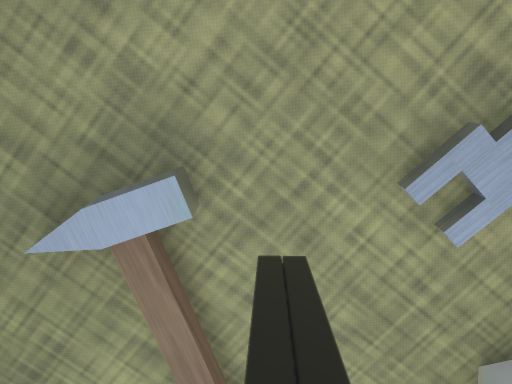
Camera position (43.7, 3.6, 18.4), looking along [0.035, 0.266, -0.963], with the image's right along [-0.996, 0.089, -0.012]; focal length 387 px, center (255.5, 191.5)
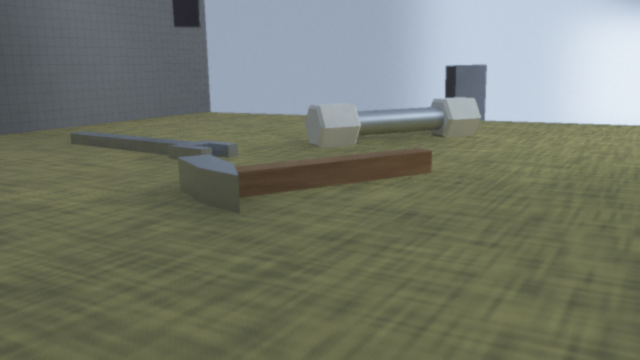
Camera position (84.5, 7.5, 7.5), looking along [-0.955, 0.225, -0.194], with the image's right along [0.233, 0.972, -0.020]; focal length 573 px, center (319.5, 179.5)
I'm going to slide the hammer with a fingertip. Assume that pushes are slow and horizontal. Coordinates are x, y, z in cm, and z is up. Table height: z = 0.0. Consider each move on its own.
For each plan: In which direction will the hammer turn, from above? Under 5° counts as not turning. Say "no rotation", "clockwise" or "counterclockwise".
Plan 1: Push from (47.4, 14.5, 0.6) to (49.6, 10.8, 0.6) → clockwise
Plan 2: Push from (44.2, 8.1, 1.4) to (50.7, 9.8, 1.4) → no rotation
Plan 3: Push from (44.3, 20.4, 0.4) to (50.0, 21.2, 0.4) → clockwise
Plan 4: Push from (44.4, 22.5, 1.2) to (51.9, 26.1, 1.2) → clockwise
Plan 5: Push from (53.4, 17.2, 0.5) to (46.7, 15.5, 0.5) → counterclockwise
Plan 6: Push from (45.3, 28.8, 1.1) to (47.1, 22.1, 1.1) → no rotation
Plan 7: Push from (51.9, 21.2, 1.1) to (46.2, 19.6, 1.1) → counterclockwise
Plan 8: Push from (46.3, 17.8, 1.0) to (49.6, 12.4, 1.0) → clockwise
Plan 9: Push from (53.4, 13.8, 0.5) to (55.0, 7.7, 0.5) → clockwise
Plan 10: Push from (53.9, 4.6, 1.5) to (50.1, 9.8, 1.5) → no rotation
